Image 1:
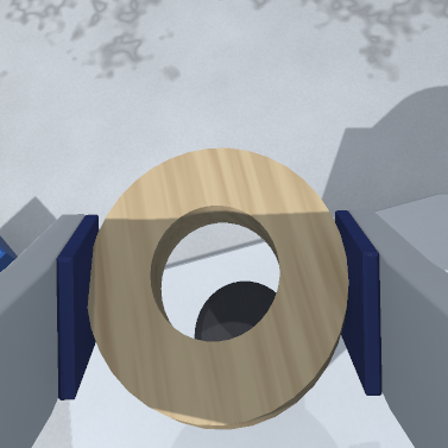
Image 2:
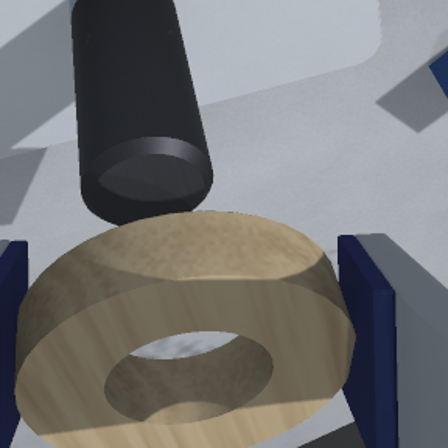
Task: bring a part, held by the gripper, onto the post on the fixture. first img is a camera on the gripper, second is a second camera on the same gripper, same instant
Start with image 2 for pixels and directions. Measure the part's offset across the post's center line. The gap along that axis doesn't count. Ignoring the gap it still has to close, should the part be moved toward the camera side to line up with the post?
Yes

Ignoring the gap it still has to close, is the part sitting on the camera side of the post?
No

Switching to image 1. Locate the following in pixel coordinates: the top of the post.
[244, 333]

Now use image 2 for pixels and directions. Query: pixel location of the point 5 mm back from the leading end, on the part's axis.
[185, 350]

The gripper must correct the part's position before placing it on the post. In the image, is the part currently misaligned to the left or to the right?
To the right

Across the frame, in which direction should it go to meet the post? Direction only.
left

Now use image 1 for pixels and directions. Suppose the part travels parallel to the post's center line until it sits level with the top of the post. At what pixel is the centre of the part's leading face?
[232, 305]

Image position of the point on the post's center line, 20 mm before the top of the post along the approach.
[231, 309]

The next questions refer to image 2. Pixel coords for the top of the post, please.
[148, 193]

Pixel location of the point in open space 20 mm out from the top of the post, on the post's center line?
[166, 318]

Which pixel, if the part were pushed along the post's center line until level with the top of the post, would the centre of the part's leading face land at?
[163, 213]

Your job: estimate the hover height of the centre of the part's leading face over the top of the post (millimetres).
16.7

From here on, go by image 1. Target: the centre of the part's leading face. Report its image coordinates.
[221, 283]

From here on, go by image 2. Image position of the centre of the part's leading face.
[179, 314]

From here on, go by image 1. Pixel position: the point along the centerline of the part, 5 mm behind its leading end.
[217, 275]

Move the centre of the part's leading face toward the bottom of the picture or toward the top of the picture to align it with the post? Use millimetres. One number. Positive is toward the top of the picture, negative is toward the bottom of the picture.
-4.9

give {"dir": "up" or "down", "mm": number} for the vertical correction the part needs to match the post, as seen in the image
{"dir": "down", "mm": 4.9}
